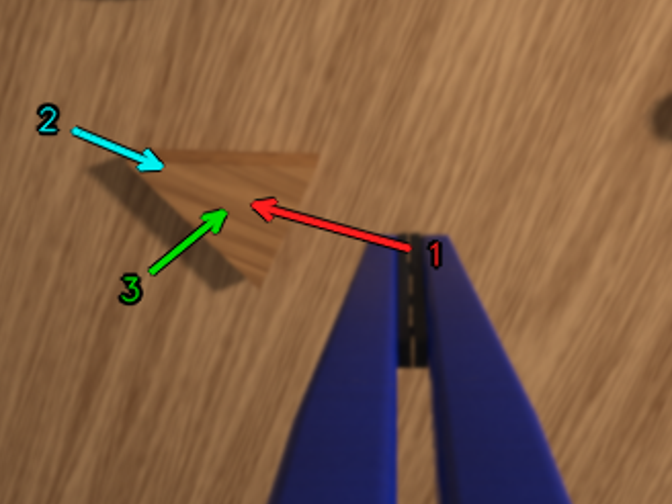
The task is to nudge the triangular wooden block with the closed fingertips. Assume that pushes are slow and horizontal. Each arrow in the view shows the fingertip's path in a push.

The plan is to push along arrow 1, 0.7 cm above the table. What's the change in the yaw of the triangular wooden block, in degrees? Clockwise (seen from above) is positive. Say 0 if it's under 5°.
0
